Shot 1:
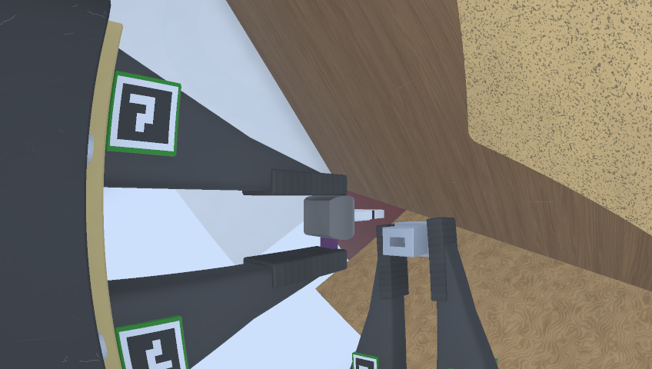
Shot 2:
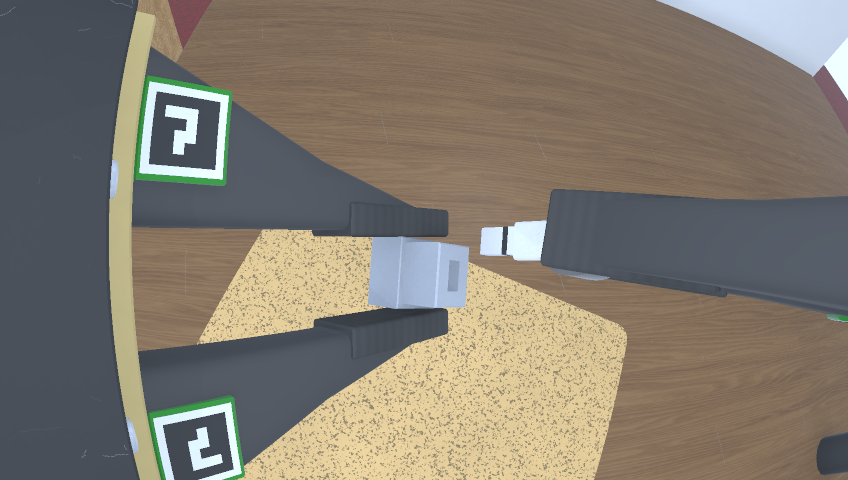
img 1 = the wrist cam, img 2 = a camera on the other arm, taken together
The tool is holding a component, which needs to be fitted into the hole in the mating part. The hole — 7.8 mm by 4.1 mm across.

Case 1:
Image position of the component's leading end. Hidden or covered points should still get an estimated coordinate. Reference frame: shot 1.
[377, 213]
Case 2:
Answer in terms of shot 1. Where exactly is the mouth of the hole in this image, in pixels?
[397, 242]
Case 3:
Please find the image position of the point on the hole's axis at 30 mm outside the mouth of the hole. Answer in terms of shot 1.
[349, 249]
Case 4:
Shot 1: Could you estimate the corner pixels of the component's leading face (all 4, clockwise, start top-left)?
[371, 209], [384, 209], [384, 217], [371, 217]
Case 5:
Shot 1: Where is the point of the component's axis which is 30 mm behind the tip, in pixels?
[328, 216]
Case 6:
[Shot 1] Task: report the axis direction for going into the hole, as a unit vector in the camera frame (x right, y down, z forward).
[0.72, 0.04, 0.69]
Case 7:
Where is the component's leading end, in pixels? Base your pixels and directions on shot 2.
[484, 242]
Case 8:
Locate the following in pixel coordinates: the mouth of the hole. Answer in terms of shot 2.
[453, 276]
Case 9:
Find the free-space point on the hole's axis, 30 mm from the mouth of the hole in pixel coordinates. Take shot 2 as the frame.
[563, 282]
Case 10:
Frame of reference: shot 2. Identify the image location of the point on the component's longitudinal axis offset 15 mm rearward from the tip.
[531, 241]
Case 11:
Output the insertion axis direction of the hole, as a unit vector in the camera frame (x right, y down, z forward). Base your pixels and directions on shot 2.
[-0.73, 0.01, 0.68]
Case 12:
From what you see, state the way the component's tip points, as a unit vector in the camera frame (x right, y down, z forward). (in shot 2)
[-0.72, 0.02, 0.69]
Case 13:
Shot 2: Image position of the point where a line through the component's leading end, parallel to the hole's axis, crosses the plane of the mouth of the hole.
[483, 242]
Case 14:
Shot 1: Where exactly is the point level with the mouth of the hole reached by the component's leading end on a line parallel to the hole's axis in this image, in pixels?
[378, 213]
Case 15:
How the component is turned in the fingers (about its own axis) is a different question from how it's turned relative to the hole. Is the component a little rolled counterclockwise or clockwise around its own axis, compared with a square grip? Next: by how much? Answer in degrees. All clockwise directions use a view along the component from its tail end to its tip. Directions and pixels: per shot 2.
0°
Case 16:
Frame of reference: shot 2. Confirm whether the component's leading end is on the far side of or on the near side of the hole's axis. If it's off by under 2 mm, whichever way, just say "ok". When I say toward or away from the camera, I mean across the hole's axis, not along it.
far side
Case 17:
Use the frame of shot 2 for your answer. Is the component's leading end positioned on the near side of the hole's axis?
no
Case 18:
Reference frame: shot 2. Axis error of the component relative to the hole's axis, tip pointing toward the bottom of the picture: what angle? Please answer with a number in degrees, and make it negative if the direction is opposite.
1
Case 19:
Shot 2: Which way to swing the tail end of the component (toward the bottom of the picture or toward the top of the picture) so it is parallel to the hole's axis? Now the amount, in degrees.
down, 1°
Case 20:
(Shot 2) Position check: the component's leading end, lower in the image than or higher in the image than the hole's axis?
higher
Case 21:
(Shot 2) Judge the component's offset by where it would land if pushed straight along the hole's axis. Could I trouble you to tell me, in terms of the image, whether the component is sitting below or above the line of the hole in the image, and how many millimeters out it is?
Above, 9 mm
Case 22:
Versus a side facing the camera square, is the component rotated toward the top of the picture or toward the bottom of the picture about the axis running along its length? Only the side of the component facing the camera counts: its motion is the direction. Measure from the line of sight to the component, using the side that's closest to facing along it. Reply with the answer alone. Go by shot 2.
up
